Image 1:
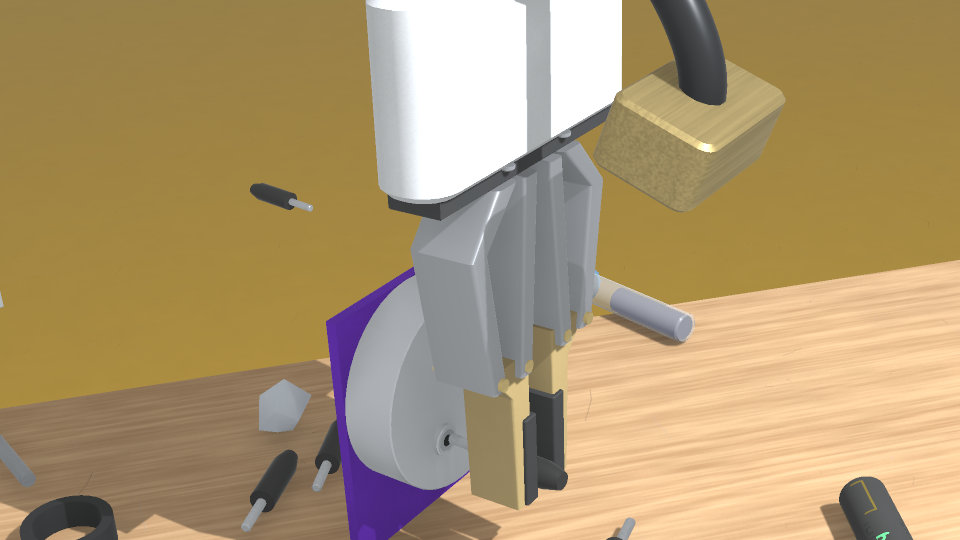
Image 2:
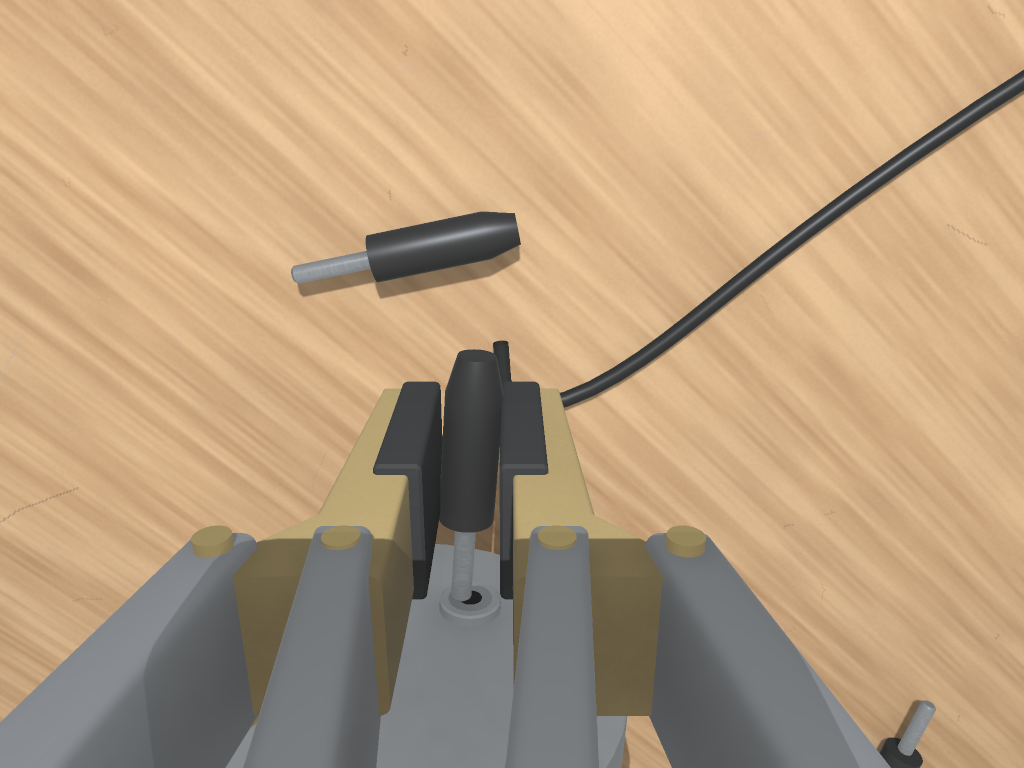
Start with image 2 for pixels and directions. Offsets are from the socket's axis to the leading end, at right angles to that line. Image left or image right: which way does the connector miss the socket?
Image left

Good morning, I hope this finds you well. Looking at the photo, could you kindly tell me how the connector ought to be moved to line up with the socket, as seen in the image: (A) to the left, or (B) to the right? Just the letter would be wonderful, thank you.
B

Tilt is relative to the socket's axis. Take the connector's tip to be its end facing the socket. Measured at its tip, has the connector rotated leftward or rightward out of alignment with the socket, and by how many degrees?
Leftward, 2°
